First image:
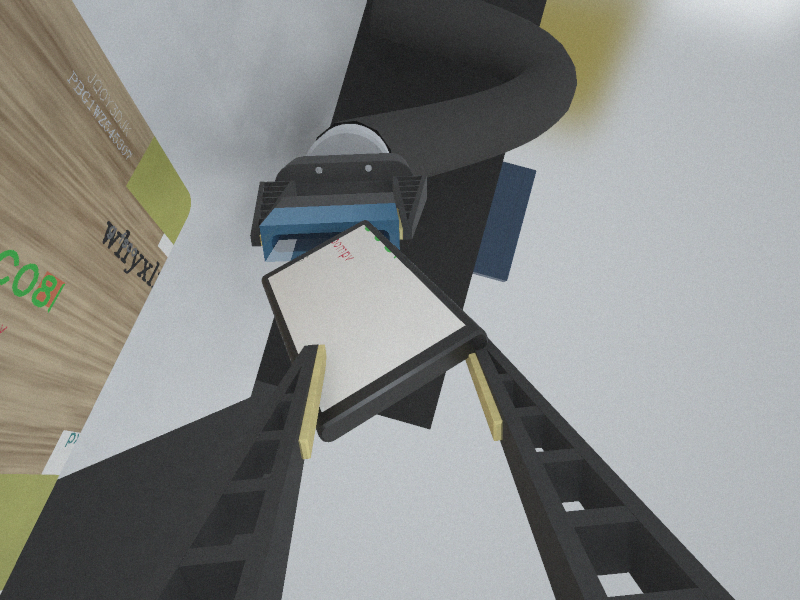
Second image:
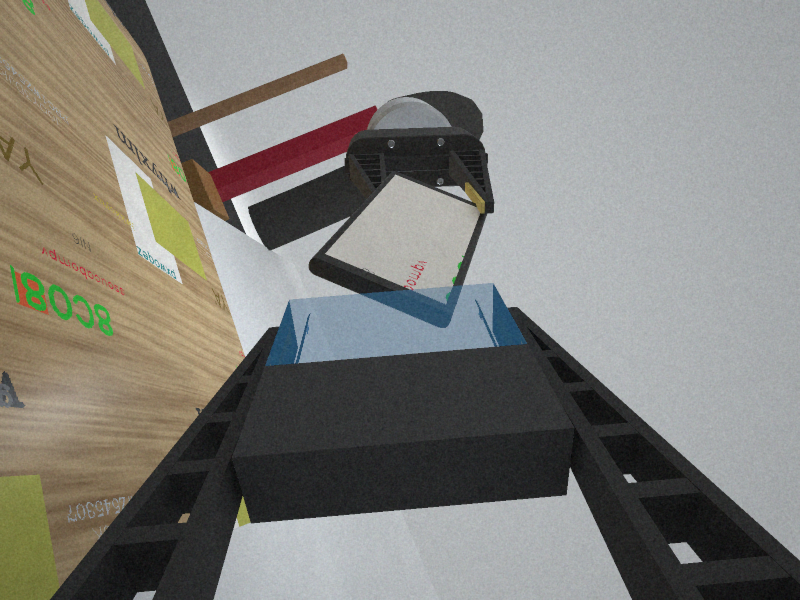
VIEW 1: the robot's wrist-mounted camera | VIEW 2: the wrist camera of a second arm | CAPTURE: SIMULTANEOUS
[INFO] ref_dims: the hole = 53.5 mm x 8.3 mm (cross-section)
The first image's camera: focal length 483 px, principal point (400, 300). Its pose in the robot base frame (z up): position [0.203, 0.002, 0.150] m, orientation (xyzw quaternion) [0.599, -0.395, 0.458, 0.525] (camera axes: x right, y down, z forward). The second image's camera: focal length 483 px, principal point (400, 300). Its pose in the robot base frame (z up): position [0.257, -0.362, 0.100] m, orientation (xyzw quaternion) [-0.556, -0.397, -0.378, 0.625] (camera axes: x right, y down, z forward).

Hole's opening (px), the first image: (331, 241)
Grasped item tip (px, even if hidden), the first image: (317, 253)
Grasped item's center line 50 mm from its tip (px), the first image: (353, 307)
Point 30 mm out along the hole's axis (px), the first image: (325, 262)
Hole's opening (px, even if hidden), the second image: (393, 315)
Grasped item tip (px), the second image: (377, 294)
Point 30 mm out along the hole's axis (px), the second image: (390, 278)
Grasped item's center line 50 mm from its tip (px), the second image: (415, 233)
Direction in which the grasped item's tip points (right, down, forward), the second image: [-0.28, 0.53, -0.80]
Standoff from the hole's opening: 1.5 cm
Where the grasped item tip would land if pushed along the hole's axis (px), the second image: (378, 315)
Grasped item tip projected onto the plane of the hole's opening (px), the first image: (320, 243)

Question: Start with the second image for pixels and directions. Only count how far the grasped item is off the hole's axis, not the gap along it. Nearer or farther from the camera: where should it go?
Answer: farther

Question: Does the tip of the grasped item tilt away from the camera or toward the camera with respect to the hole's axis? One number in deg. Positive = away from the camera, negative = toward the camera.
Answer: 7

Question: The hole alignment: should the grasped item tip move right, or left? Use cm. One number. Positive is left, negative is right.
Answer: -0.5

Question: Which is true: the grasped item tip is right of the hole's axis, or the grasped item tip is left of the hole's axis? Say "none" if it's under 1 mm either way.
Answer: Left

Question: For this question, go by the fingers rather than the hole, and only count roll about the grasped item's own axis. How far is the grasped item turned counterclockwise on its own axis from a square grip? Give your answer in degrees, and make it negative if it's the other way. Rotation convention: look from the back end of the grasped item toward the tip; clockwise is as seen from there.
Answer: 18

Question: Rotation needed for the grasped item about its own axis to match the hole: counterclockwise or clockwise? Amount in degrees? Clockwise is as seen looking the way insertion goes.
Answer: Clockwise, 22°

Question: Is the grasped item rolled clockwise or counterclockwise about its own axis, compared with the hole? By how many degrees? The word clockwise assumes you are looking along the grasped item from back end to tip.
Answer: Counterclockwise, 22°

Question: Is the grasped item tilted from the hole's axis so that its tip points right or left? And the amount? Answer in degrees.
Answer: Left, 19°

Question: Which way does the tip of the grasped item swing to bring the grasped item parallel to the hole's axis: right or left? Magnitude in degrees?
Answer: Right, 19°
